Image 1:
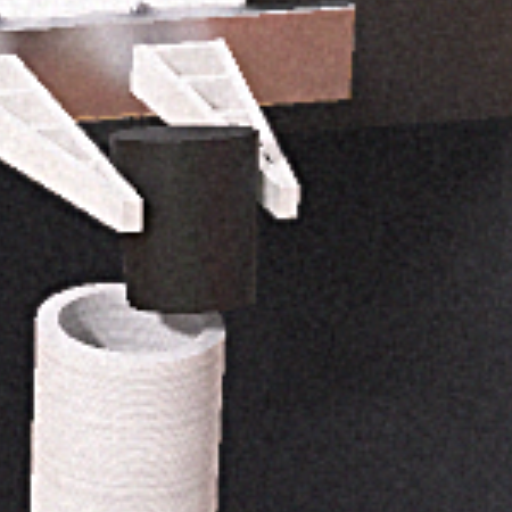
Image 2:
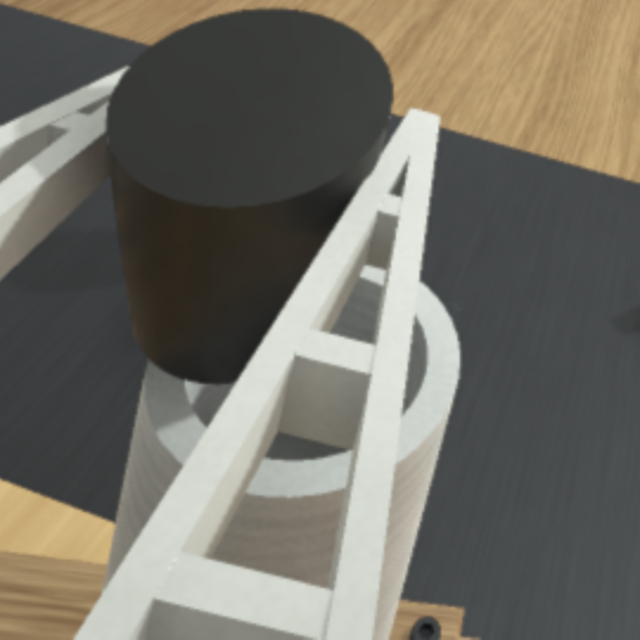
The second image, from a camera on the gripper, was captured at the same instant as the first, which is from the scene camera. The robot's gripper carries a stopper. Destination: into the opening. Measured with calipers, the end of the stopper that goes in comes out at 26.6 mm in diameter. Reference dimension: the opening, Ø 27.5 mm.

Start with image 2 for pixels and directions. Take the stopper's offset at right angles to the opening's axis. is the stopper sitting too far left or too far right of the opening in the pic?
too far left

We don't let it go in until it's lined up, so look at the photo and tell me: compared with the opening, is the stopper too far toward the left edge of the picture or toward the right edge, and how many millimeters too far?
Toward the left edge, 10 mm

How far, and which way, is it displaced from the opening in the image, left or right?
10 mm left

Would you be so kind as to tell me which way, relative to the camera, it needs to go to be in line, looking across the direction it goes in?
Toward the camera

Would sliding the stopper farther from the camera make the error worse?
Yes

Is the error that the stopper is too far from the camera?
Yes

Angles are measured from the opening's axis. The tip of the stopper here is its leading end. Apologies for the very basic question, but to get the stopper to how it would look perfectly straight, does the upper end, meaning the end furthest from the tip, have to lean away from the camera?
Yes

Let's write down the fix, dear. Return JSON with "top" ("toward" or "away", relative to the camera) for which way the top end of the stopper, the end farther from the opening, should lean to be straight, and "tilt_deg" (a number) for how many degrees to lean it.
{"top": "away", "tilt_deg": 14}

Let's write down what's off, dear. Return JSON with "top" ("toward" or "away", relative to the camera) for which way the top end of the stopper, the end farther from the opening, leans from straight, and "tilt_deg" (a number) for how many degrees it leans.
{"top": "toward", "tilt_deg": 14}

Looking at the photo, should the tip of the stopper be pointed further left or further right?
It should be pointed further left.
